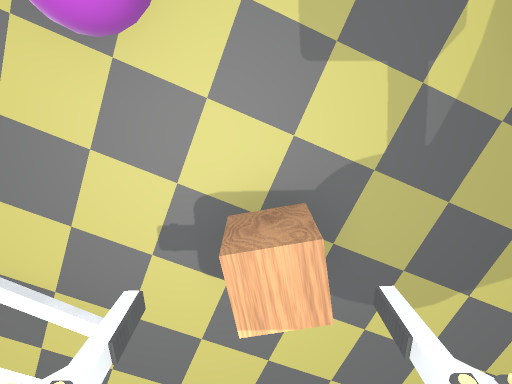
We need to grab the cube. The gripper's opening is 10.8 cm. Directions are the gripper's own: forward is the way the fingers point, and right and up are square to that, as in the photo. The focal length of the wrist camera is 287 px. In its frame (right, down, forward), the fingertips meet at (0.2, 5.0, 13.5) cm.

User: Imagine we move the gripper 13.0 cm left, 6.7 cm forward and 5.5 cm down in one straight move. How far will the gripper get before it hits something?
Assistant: About 3.1 cm
